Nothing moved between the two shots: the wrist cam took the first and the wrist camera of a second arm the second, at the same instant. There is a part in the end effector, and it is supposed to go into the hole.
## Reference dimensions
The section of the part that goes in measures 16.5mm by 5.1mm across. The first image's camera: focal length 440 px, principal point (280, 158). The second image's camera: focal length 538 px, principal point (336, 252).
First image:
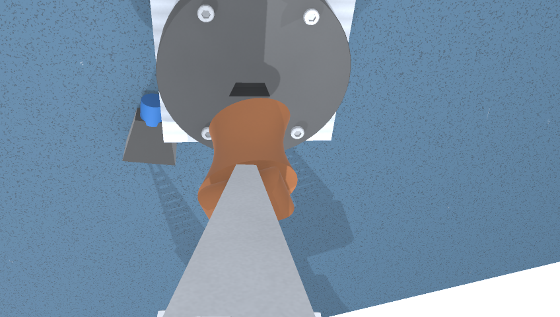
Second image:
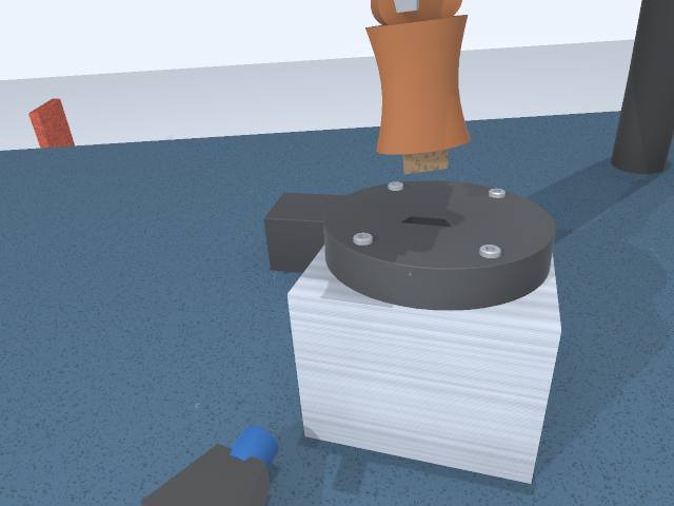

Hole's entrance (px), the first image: (249, 89)
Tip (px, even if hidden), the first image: (249, 112)
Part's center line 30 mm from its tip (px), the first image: (248, 152)
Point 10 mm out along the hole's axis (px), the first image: (251, 100)
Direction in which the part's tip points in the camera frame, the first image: [-0.04, -0.59, 0.81]
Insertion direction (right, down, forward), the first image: [-0.13, -0.60, 0.79]
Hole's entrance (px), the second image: (426, 221)
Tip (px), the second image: (424, 169)
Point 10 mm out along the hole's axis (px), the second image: (428, 196)
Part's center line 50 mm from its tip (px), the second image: (416, 24)
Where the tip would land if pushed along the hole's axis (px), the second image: (422, 220)
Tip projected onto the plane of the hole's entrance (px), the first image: (246, 89)
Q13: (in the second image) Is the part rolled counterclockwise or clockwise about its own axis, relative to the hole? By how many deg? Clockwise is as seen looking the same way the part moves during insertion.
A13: Counterclockwise, 23°
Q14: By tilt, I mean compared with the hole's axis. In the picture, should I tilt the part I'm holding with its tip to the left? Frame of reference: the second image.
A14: Yes
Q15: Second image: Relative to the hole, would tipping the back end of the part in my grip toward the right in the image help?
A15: Yes
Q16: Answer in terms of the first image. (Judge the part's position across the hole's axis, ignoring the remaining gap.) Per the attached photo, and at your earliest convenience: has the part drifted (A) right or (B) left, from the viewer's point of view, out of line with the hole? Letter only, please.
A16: B
